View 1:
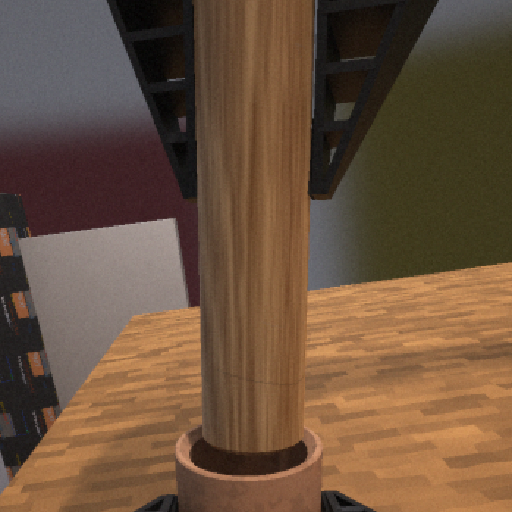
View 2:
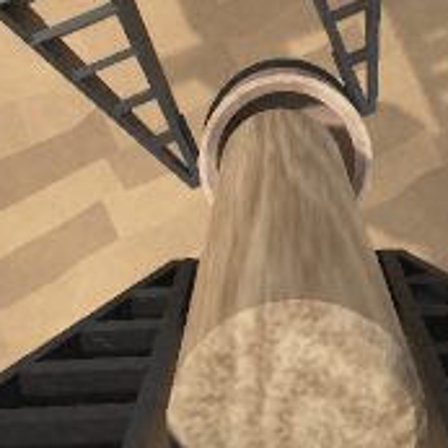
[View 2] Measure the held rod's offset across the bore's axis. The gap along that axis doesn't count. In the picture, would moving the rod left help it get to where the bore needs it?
No
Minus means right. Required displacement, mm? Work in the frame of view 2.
-0.9 mm
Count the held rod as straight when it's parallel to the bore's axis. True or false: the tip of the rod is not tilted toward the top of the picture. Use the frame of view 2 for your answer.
False
